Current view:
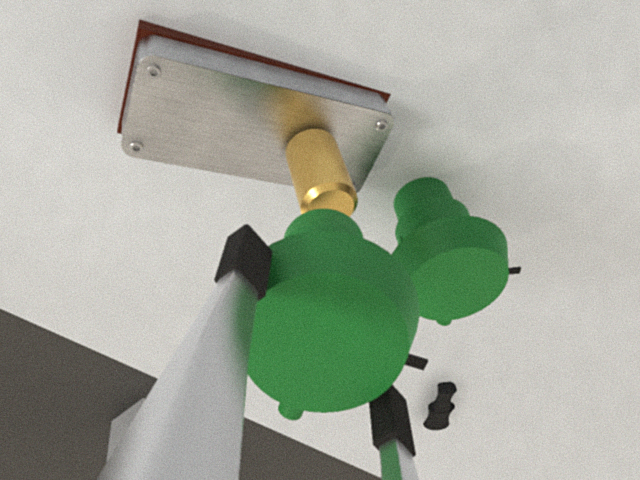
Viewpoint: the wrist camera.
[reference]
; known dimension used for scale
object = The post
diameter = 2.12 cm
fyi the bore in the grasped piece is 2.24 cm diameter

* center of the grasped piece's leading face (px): (323, 245)
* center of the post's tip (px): (330, 208)
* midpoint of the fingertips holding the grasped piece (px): (322, 324)
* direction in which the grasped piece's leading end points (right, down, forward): [0.00, -0.44, 0.90]
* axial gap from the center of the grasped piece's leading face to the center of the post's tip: 15.8 mm
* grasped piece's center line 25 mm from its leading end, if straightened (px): (339, 300)
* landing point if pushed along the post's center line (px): (314, 215)

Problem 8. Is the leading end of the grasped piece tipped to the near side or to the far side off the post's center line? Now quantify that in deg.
20 degrees to the far side

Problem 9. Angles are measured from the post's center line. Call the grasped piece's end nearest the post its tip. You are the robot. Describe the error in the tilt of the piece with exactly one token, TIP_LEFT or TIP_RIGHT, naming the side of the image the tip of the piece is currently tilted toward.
TIP_RIGHT

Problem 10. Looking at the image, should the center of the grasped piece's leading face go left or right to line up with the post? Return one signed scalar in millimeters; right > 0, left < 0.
6.1

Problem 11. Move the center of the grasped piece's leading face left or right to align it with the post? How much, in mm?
6.1 mm right

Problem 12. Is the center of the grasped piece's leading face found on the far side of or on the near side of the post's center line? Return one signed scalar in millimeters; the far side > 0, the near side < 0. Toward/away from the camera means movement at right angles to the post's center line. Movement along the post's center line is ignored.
0.7
